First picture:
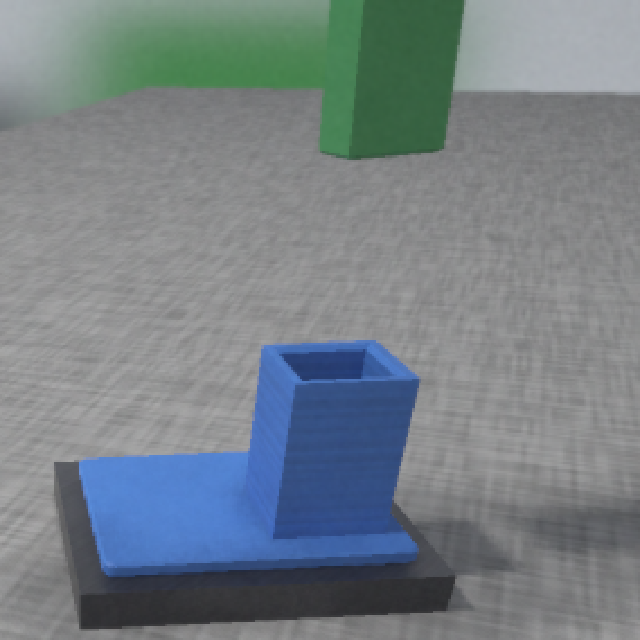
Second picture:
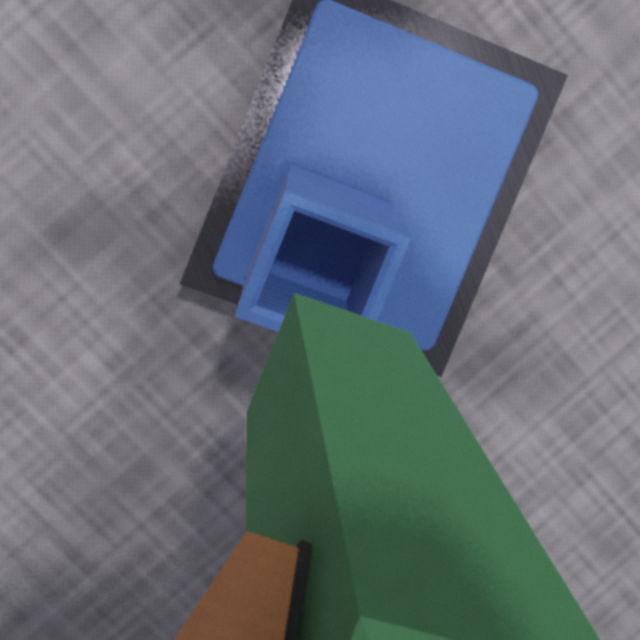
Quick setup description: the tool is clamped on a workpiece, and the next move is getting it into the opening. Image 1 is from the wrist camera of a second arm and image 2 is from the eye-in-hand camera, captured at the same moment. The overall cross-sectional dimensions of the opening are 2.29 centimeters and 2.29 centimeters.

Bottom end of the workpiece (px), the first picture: [378, 153]
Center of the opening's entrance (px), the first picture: [337, 360]
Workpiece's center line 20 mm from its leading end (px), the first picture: [390, 44]
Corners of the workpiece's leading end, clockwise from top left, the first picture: [322, 154], [404, 146], [438, 152], [350, 160]
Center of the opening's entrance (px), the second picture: [323, 277]
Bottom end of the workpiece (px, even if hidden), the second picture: [329, 369]
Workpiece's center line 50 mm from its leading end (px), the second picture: [383, 571]
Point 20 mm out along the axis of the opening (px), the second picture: [324, 307]
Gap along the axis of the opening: 0.045 m
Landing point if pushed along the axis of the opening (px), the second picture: [324, 284]
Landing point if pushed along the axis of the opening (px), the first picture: [342, 359]

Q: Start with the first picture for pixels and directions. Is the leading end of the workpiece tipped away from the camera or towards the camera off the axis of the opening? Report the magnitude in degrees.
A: Towards, 3°

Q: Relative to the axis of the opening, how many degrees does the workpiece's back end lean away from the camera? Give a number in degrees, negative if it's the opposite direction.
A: 3

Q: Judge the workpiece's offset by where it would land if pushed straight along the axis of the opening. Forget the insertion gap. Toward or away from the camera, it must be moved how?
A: Toward the camera

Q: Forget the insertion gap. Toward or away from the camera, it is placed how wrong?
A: Too far away from the camera

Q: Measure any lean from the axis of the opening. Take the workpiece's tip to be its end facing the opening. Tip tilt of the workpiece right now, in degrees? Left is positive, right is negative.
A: -4°

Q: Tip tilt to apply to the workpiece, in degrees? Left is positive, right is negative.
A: +4°

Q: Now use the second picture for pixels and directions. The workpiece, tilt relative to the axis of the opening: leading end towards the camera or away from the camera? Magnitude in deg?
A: Away, 1°

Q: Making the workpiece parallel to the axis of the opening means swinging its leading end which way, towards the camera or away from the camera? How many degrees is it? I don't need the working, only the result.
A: Towards, 1°
